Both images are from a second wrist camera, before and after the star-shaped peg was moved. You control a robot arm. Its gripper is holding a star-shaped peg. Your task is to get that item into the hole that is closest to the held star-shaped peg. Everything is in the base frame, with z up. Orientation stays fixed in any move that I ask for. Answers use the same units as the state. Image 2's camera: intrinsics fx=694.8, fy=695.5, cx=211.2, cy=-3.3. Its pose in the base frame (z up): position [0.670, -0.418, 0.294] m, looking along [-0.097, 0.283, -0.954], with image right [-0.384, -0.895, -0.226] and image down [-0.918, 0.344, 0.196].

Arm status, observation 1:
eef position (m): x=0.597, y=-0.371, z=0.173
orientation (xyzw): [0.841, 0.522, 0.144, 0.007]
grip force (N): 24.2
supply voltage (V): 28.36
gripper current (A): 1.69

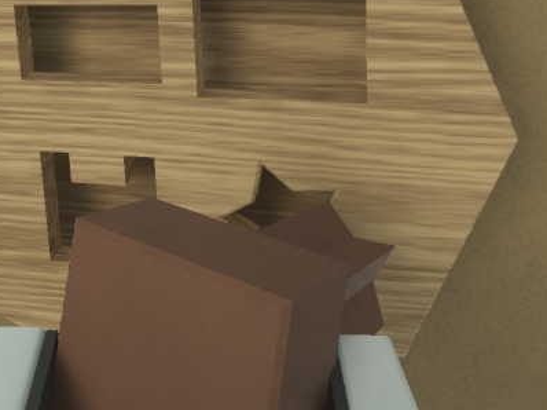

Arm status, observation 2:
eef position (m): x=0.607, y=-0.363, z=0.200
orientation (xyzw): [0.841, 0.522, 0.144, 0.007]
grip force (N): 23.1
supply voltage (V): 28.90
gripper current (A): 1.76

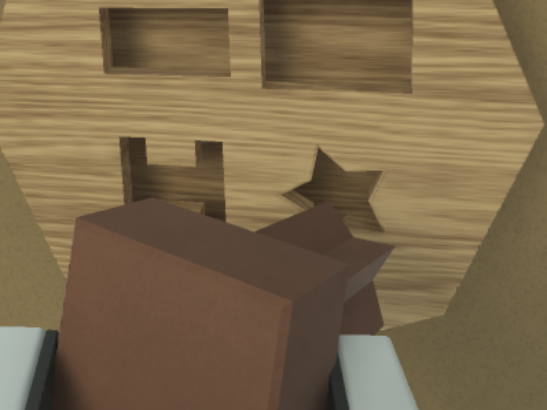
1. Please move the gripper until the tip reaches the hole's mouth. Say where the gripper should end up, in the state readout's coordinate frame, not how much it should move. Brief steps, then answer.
Now at x=0.607, y=-0.363, z=0.200
Move by x=0.001, y=0.002, z=-0.031
x: 0.607 + 0.001 = 0.608
y: -0.363 + 0.002 = -0.361
z: 0.200 - 0.031 = 0.169
Answer: x=0.608, y=-0.361, z=0.169

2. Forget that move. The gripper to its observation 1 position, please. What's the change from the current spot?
x=-0.010, y=-0.008, z=-0.027
